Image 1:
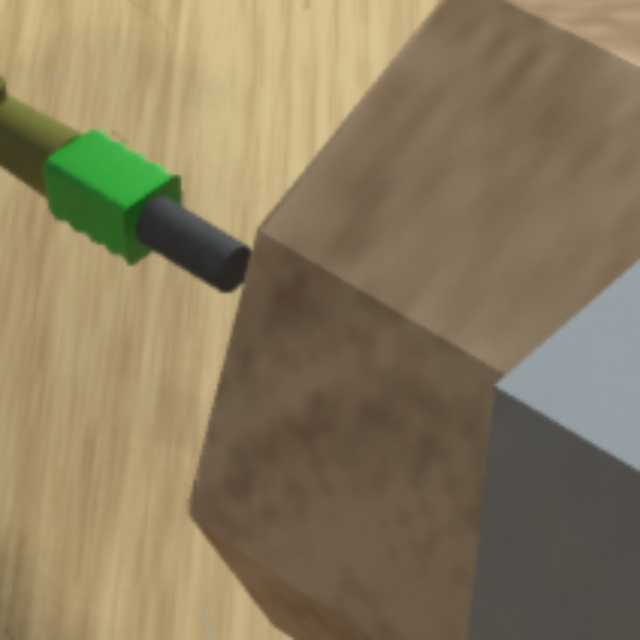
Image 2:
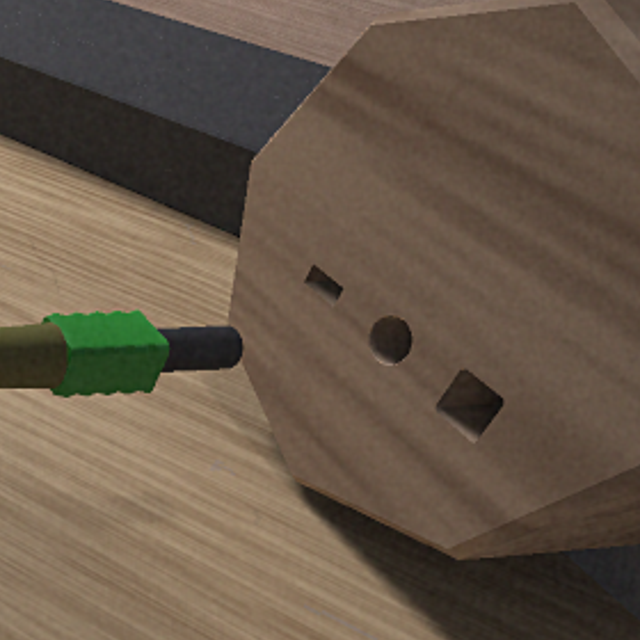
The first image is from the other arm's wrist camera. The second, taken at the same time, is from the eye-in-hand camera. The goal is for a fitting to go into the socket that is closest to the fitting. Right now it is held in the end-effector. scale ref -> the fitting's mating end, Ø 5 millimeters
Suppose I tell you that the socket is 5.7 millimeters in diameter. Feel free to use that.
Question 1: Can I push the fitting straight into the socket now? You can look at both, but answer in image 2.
Yes. It's lined up and straight, so push it straight in.
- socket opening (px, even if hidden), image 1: [410, 375]
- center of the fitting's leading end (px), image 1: [235, 270]
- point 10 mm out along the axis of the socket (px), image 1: [326, 325]
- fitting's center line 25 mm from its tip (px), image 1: [47, 156]
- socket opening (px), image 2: [390, 340]
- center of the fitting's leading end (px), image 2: [228, 347]
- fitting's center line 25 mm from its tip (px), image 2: [21, 357]
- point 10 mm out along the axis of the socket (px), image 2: [313, 344]
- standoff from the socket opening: 21 mm
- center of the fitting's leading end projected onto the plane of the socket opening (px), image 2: [392, 338]
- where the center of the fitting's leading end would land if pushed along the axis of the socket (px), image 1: [409, 374]
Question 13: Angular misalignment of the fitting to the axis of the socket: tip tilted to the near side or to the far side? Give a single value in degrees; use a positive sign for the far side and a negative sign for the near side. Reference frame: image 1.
0
